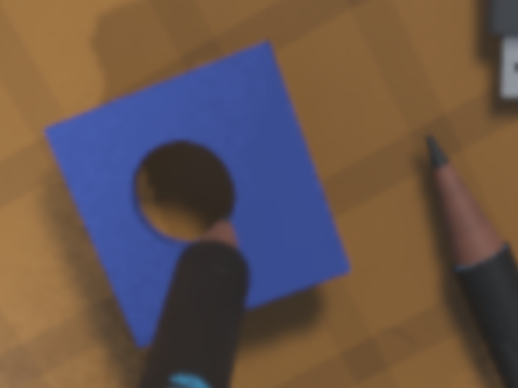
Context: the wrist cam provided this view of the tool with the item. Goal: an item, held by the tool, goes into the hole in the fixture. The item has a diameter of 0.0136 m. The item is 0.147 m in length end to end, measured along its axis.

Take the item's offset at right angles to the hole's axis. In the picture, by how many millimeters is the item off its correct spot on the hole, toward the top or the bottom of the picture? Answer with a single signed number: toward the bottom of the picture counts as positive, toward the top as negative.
+3 mm
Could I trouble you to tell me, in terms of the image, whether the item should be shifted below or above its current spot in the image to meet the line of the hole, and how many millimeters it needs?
Above, 3 mm
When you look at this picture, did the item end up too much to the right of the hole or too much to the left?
right
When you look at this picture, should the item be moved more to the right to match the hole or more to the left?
left
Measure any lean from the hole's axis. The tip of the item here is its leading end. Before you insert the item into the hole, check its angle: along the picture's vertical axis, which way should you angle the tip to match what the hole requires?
Down
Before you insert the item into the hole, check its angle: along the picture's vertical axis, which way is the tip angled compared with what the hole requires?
Up
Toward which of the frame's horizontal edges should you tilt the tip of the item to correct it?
Toward the bottom edge
